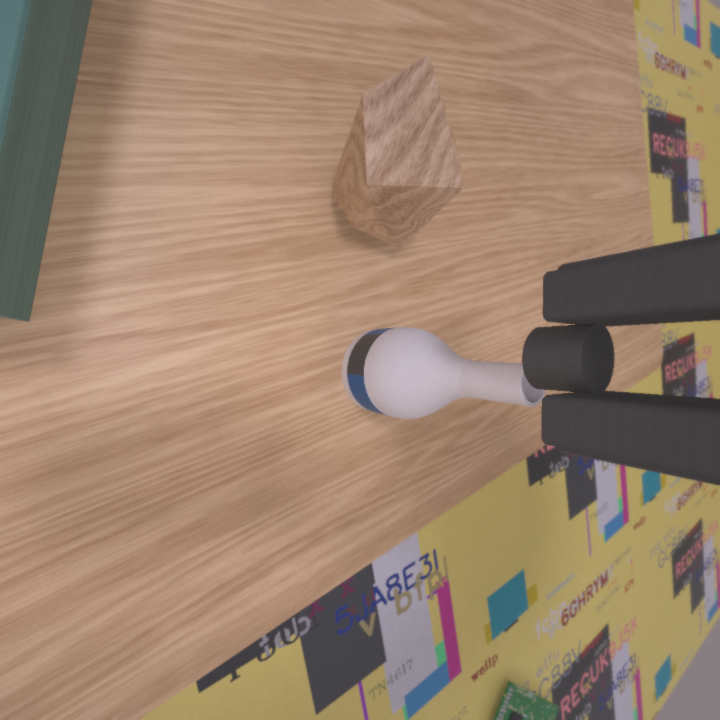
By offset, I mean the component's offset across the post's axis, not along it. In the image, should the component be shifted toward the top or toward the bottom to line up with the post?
Toward the bottom
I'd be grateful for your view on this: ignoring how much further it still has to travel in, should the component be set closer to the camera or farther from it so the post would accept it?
farther
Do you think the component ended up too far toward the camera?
Yes
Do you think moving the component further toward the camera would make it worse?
Yes
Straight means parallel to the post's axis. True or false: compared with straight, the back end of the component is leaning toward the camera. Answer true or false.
false
